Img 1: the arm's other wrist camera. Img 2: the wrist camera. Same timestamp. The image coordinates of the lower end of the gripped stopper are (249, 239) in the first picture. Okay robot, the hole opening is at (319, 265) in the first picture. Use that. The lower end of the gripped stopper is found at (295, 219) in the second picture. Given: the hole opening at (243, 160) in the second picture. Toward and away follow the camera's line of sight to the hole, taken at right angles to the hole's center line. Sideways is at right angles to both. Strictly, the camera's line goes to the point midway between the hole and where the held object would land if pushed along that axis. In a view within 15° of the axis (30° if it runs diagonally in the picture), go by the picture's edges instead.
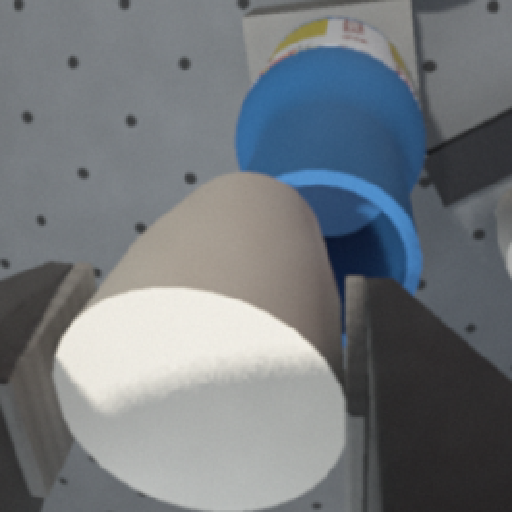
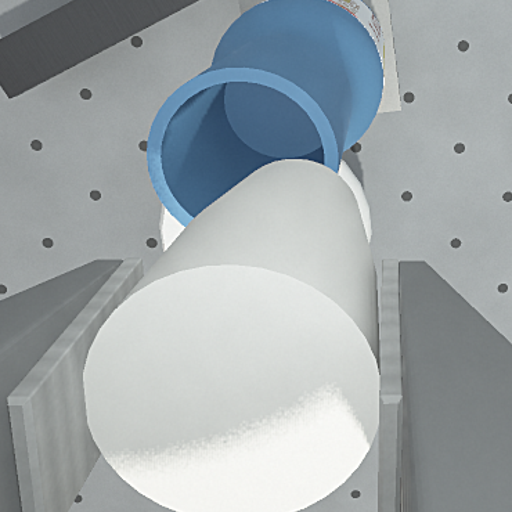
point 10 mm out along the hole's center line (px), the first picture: (316, 294)
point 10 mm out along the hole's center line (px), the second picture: (229, 180)
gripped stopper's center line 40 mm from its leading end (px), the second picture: (241, 379)
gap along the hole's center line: 7.3 mm
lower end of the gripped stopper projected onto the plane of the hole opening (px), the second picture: (301, 202)
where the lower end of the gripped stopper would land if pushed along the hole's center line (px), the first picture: (254, 220)
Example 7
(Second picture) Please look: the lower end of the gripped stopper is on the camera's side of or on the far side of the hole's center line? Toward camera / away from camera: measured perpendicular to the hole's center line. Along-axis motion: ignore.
far side
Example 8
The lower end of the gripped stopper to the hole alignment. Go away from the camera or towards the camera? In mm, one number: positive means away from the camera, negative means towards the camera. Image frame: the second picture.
-2.8
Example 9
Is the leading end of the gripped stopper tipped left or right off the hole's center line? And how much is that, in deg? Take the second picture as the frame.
0°
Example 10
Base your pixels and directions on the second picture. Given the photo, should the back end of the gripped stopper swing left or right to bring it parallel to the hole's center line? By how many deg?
0°
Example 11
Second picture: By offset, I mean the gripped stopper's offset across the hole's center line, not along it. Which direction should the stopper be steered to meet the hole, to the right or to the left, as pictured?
It should be steered to the left.
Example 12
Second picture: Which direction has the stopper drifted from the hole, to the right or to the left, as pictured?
It has drifted to the right.
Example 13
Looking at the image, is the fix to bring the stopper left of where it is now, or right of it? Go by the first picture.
The fix is to bring it right.
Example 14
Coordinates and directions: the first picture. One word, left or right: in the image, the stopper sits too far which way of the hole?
left
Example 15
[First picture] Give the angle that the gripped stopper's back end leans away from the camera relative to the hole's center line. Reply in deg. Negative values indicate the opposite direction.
0
